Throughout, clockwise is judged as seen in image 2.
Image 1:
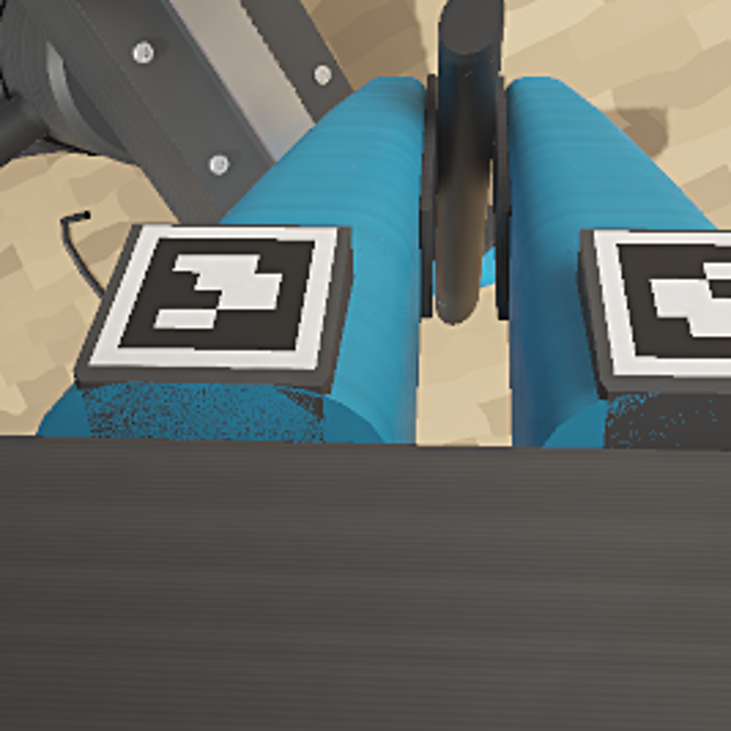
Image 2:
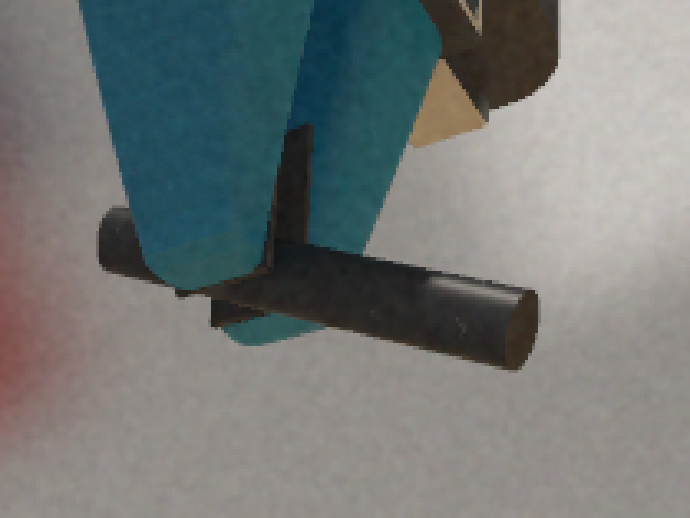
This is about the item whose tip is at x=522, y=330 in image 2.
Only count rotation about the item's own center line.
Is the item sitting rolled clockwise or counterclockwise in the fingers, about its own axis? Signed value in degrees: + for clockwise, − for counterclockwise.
-20
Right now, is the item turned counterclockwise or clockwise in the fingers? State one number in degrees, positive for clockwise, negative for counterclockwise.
-20
